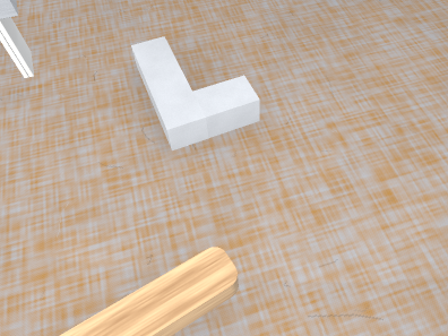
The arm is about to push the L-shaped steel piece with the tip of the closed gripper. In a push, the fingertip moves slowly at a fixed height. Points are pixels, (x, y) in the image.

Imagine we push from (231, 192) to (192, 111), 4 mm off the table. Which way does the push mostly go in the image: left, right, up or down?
up

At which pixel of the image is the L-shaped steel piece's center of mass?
(184, 94)

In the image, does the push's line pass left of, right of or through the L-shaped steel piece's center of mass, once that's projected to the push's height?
Through it

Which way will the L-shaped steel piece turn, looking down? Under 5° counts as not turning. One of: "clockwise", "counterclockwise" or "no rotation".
no rotation
